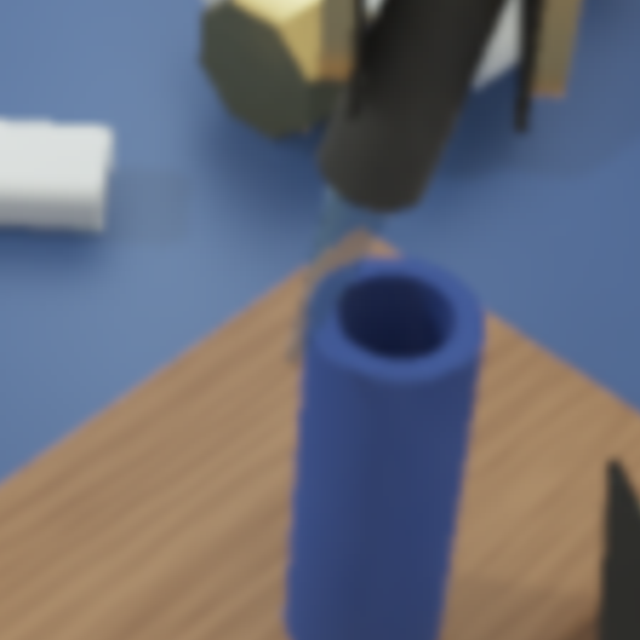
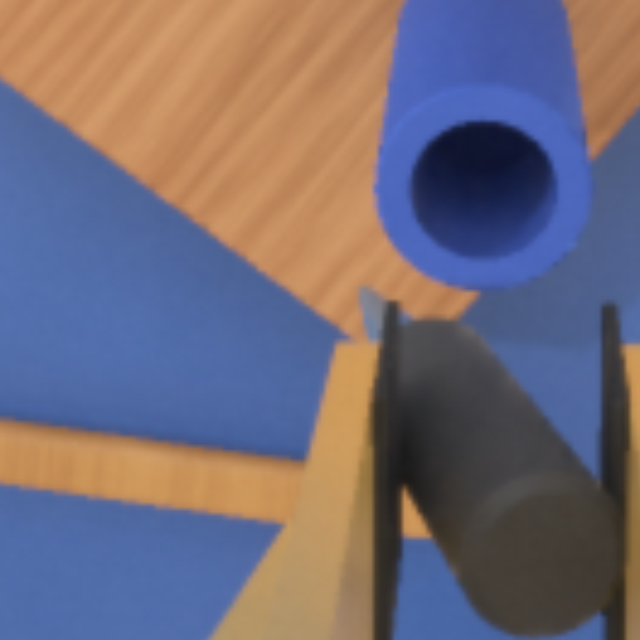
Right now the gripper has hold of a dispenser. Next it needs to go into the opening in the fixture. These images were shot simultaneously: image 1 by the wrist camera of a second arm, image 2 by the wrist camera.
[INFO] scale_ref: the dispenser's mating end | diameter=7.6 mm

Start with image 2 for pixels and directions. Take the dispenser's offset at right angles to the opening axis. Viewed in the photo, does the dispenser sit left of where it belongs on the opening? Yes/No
Yes
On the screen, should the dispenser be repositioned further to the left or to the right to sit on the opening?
It should be repositioned further to the right.
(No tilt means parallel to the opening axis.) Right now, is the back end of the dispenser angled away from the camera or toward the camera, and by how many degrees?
Toward the camera, 6 degrees
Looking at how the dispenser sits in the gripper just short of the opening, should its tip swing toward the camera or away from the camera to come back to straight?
Its tip should swing 6° toward the camera.
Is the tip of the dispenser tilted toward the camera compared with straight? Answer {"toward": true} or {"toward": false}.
{"toward": false}
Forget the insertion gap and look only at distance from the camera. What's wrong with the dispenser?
Too far from the camera.
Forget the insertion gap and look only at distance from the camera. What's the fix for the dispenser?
Move it toward the camera.
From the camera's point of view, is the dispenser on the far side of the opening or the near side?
The far side
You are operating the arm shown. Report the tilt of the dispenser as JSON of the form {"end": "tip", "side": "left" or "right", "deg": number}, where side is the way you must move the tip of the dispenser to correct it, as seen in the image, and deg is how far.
{"end": "tip", "side": "right", "deg": 14}
